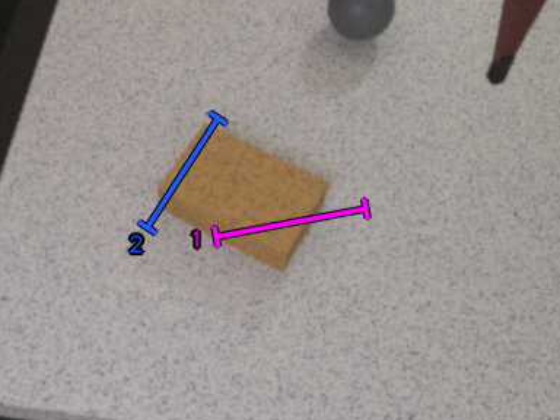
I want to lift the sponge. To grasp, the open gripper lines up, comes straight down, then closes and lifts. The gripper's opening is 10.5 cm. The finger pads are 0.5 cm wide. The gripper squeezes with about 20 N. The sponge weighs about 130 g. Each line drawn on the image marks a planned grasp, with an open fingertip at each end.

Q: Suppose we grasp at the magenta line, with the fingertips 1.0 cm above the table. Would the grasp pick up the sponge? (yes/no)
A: no
